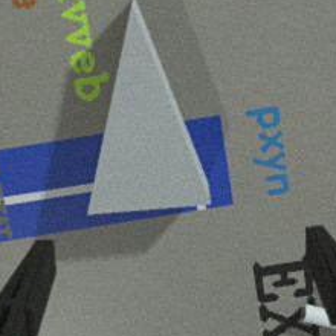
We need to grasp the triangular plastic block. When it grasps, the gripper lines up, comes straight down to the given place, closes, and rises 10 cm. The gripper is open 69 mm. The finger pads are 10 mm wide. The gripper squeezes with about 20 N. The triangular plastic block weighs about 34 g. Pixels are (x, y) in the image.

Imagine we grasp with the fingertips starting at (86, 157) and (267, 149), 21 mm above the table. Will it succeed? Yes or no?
No
